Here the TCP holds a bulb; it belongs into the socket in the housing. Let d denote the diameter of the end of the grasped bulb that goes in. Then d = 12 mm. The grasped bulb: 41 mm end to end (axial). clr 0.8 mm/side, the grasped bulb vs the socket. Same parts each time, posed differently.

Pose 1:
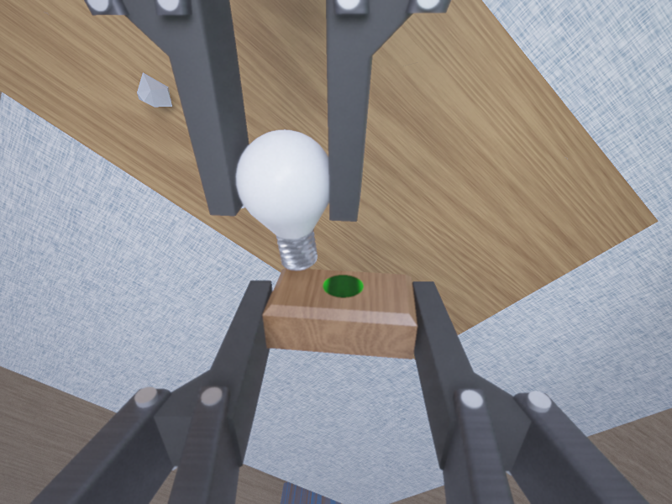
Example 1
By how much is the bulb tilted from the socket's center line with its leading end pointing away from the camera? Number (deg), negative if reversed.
4.7
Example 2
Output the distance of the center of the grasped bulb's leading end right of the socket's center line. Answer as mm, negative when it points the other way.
-14.0
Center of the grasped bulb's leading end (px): (299, 260)
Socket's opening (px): (343, 285)
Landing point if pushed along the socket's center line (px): (301, 283)

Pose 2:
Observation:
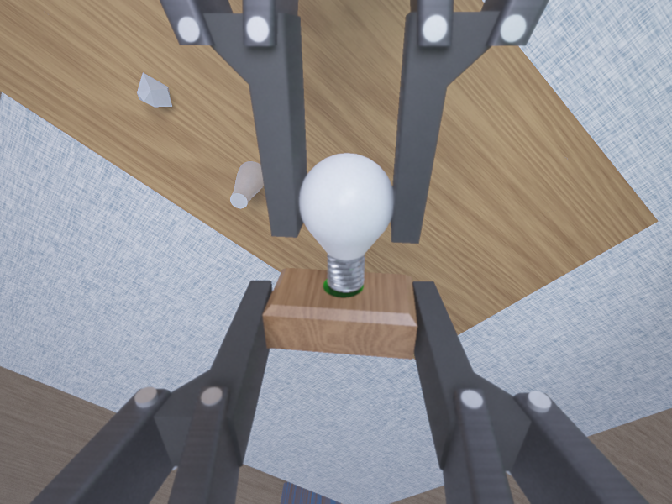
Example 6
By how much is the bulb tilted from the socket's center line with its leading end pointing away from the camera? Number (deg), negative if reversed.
0.0
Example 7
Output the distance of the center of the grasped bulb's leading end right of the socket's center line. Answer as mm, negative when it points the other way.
0.8
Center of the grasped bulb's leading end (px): (345, 282)
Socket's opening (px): (343, 285)
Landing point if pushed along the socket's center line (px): (345, 289)

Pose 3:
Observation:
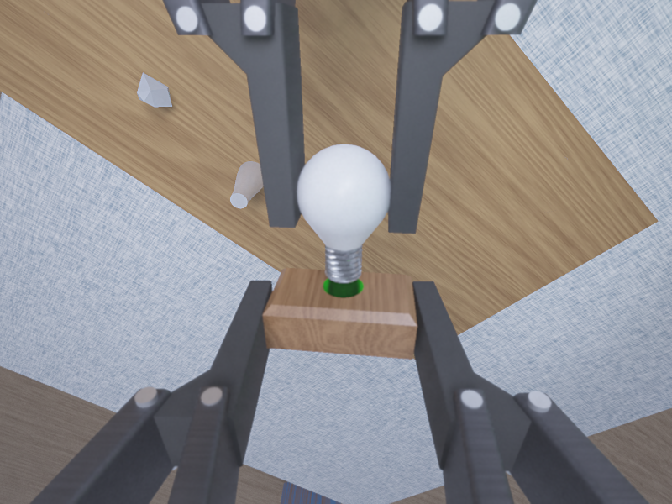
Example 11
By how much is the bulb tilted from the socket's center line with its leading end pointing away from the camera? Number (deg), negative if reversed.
0.0
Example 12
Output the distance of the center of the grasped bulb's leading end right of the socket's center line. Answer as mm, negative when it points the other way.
0.0
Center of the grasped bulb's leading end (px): (343, 273)
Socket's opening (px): (343, 285)
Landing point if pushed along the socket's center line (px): (343, 285)

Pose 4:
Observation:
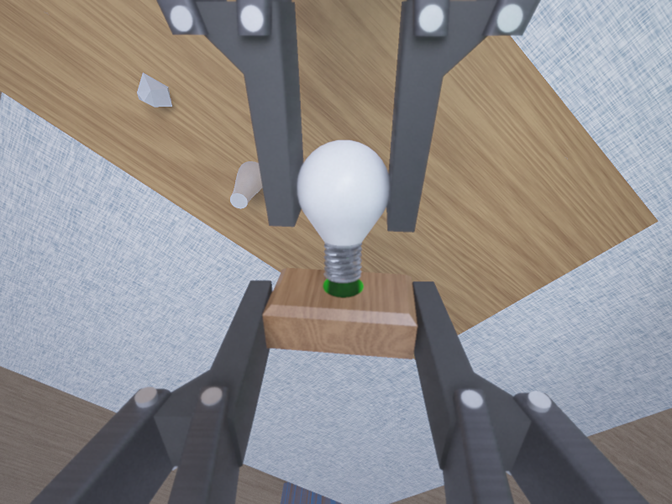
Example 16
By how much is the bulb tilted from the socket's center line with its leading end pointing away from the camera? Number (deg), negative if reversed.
-10.1
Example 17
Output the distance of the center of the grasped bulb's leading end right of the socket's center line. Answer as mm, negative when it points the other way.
-0.2
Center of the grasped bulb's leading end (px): (342, 275)
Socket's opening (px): (343, 285)
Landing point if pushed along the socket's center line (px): (342, 291)

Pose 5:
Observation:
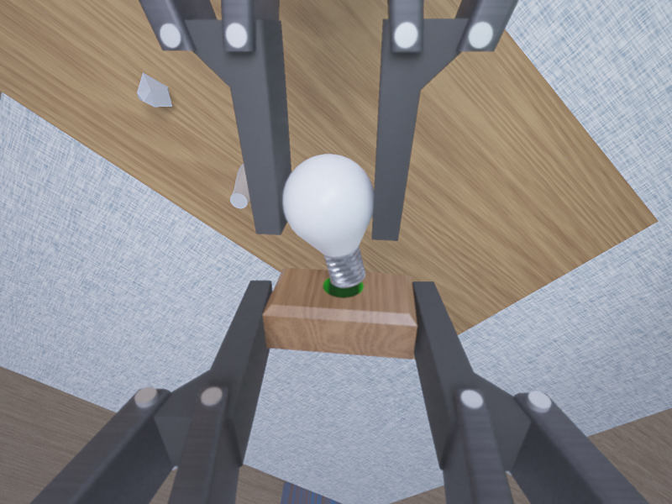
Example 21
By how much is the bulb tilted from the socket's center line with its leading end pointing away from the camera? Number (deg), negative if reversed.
-0.4
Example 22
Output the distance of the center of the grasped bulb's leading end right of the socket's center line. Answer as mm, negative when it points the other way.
1.7
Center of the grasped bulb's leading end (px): (348, 277)
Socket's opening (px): (343, 285)
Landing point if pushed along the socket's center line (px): (348, 283)

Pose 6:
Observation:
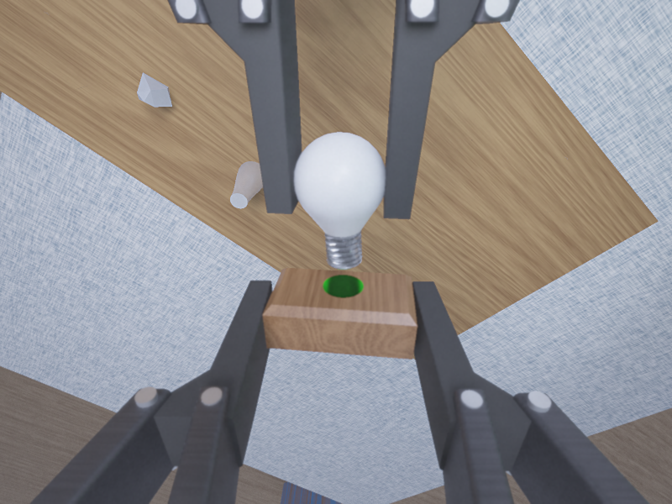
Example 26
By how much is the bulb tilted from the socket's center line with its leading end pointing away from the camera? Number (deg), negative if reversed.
0.2
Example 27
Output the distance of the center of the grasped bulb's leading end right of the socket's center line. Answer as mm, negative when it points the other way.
0.3
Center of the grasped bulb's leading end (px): (344, 260)
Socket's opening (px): (343, 285)
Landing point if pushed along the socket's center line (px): (344, 278)

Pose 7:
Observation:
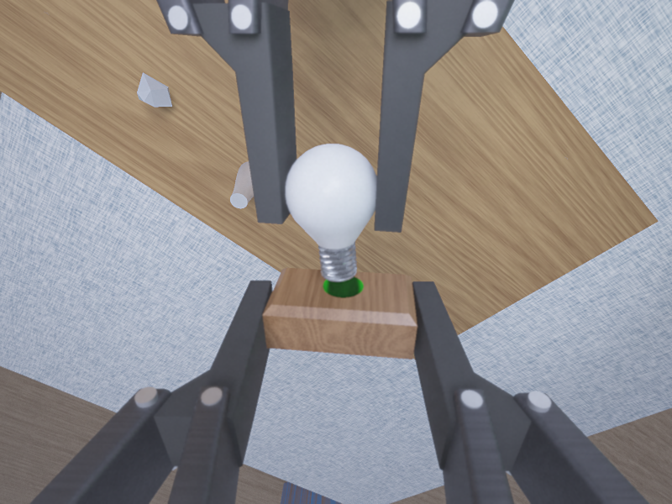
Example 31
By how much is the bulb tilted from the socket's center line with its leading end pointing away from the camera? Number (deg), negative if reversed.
-0.6
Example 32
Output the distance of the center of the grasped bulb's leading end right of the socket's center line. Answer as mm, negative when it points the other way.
-1.4
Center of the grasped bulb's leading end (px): (339, 272)
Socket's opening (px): (343, 285)
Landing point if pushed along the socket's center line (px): (339, 284)

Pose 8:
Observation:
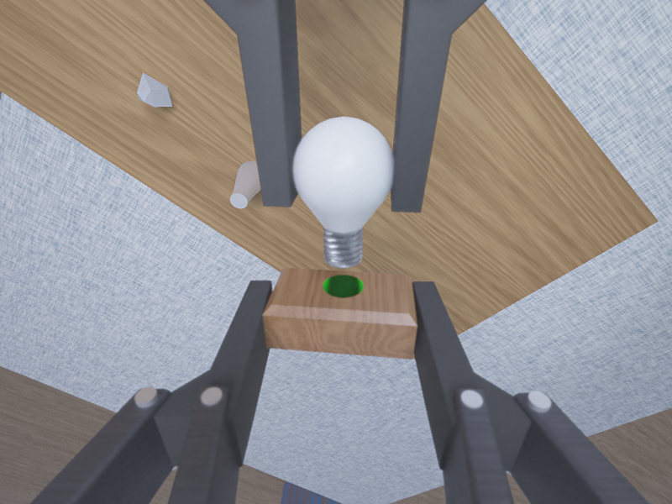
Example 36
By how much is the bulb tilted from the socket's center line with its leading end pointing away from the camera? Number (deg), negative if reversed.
0.4
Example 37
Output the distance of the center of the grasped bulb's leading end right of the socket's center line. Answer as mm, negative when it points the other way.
-0.2
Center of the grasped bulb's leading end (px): (342, 258)
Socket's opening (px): (343, 285)
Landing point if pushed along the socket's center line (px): (342, 292)
